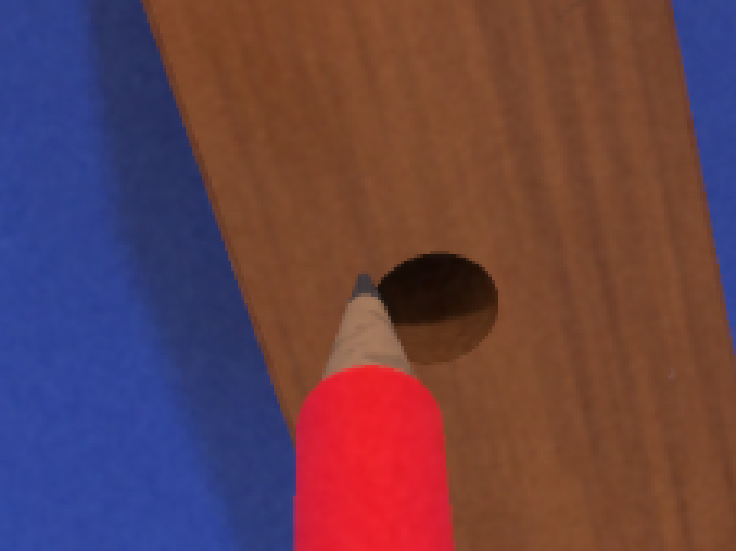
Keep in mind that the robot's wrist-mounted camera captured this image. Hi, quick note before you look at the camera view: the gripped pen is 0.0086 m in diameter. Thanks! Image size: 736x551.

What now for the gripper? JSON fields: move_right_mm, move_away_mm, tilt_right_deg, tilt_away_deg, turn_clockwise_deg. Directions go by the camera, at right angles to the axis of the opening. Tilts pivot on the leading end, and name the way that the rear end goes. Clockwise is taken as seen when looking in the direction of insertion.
{"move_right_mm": 4.1, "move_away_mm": 9.0, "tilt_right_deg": 5, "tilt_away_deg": 6, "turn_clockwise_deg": 0}
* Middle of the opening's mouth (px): (433, 309)
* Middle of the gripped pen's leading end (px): (364, 278)
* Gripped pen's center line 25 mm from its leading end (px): (371, 484)
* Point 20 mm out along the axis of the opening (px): (480, 478)
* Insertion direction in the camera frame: [-0.10, -0.60, 0.79]
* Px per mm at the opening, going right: 14.1
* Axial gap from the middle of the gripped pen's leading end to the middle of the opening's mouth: 8 mm
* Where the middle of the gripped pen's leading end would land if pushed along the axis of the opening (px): (350, 218)
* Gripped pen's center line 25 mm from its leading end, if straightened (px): (418, 510)
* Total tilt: 8°
